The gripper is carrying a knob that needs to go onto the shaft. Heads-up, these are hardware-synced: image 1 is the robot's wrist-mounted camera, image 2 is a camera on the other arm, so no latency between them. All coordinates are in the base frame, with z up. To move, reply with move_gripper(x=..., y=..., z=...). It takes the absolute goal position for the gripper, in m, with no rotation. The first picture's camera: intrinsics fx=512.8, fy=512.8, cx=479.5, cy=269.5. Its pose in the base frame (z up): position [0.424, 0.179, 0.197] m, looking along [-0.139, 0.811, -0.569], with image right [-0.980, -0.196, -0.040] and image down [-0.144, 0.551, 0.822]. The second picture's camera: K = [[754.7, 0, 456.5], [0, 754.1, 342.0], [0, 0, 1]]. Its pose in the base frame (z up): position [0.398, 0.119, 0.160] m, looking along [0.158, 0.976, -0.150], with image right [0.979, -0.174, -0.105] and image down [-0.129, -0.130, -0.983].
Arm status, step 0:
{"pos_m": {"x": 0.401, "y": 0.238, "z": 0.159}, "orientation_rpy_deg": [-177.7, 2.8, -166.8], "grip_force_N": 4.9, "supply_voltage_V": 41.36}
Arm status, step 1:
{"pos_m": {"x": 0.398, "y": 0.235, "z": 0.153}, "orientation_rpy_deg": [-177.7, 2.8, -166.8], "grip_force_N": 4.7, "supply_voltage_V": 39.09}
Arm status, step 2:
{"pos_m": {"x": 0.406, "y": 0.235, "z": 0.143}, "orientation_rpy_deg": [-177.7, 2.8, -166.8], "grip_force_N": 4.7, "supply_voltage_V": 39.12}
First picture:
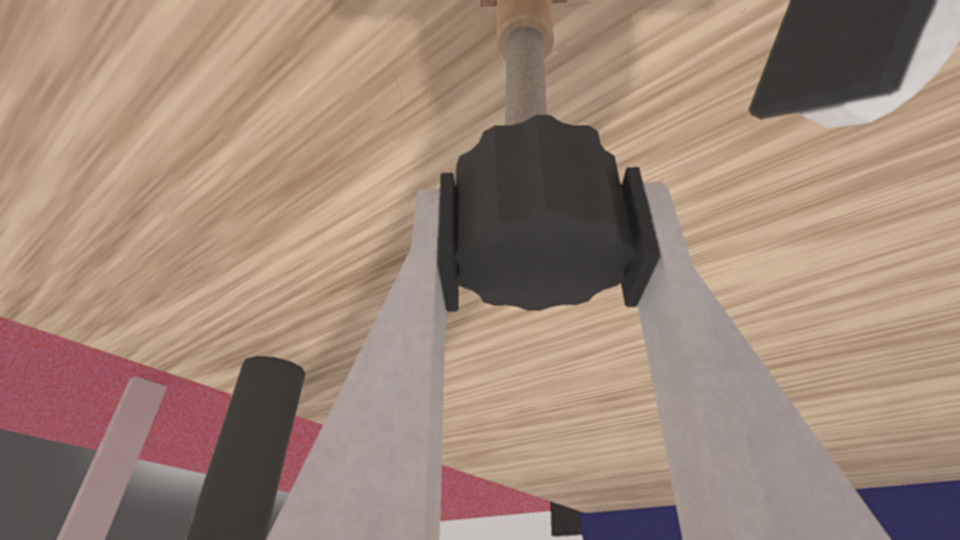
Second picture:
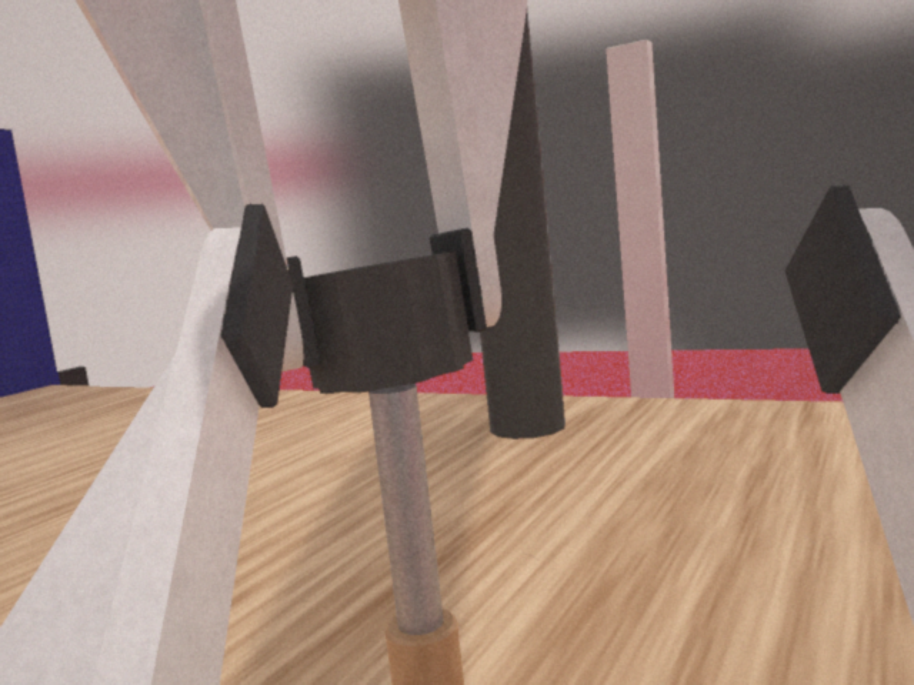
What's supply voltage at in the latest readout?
39.12 V
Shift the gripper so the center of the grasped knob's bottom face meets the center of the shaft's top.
move_gripper(x=0.406, y=0.240, z=0.140)
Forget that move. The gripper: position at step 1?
{"x": 0.398, "y": 0.235, "z": 0.153}
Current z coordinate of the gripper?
0.143
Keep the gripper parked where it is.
move_gripper(x=0.406, y=0.235, z=0.143)
